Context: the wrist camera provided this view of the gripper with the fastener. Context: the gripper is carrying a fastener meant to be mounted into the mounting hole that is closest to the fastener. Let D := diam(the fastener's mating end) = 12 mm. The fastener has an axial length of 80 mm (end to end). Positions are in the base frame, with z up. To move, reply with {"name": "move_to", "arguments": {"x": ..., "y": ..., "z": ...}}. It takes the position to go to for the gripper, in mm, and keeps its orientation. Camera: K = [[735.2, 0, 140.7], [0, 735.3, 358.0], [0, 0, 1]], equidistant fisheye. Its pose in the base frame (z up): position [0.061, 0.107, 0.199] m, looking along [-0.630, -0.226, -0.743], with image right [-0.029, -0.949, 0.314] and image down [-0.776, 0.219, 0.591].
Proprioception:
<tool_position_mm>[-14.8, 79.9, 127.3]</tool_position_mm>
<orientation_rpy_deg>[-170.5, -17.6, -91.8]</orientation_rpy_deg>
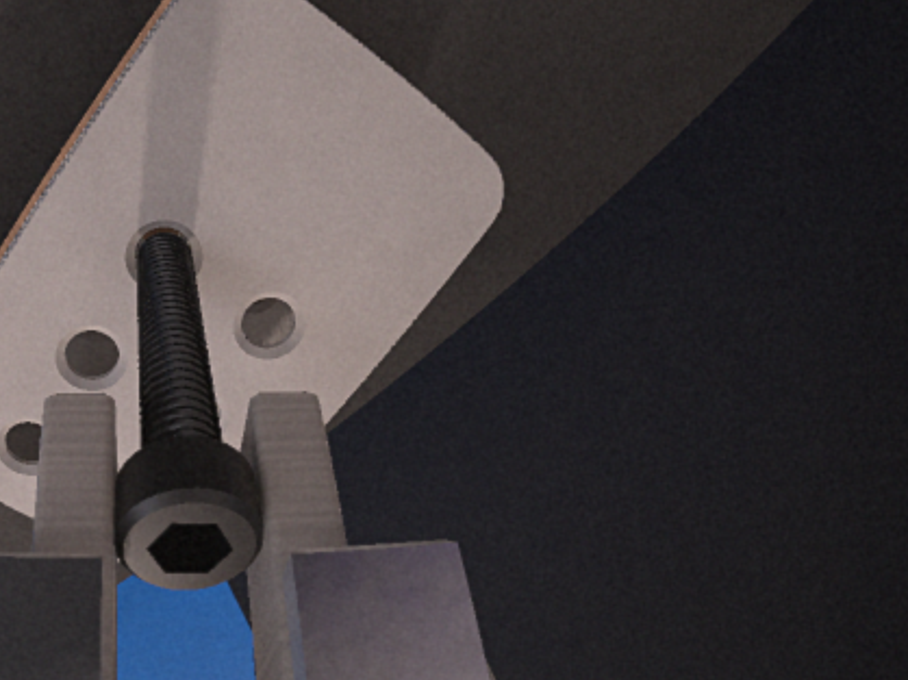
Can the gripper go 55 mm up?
{"name": "move_to", "arguments": {"x": -14.8, "y": 79.9, "z": 182.3}}

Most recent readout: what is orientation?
[-170.5, -17.6, -91.8]
